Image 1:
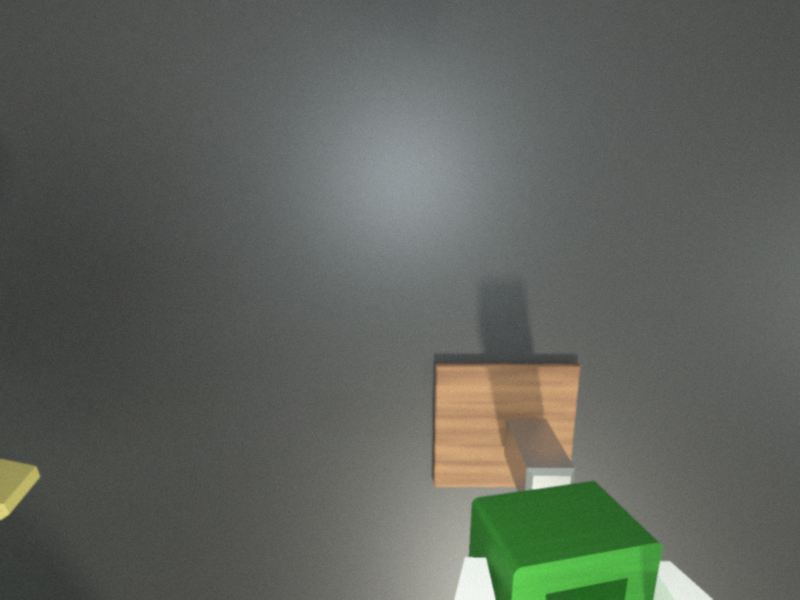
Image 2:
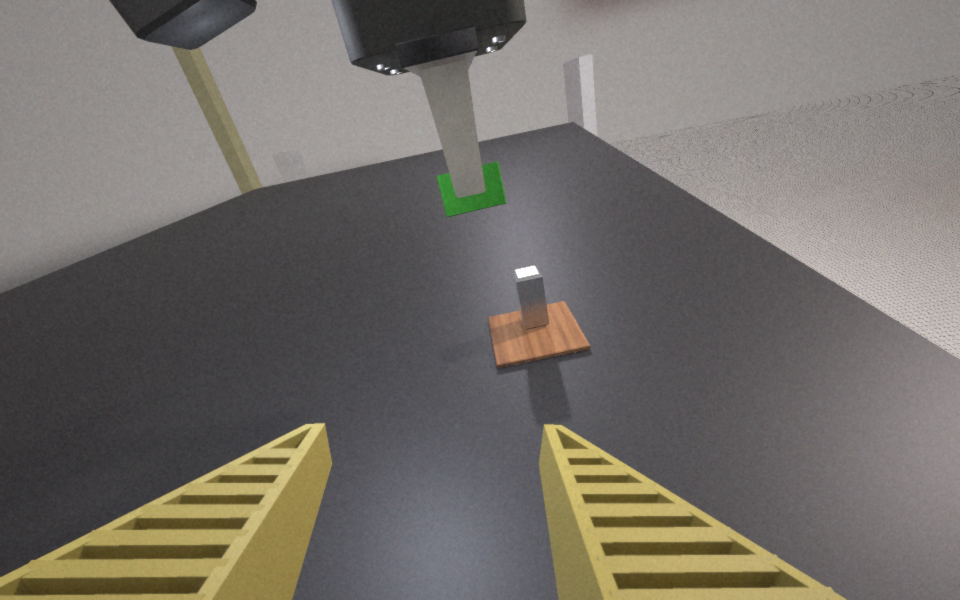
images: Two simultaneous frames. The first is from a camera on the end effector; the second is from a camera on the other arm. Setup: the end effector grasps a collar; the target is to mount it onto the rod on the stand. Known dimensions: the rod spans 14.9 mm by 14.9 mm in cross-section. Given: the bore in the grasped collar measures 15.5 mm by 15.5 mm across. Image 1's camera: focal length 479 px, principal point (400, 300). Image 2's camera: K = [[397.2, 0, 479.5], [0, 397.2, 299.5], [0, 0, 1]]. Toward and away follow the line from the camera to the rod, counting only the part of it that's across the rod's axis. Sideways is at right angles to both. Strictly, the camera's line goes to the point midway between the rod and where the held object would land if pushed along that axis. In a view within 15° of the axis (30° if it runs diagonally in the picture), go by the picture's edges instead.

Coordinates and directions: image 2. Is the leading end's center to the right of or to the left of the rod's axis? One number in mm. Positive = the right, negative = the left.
-19.6
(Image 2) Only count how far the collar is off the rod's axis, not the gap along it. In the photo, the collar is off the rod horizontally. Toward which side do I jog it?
The right side
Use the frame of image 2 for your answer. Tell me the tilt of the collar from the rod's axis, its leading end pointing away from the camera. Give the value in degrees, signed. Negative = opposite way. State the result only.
-13.7
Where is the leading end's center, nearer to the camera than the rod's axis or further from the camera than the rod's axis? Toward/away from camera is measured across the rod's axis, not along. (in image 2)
nearer
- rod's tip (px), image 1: (550, 492)
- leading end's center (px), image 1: (530, 546)
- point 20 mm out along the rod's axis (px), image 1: (572, 539)
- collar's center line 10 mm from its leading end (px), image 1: (557, 585)
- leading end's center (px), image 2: (476, 210)
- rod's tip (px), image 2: (526, 271)
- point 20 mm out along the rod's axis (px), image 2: (521, 238)
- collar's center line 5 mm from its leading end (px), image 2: (474, 199)
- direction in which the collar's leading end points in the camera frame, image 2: [0.22, 0.95, 0.23]
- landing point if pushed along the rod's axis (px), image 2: (494, 294)
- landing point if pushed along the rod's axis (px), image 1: (491, 431)
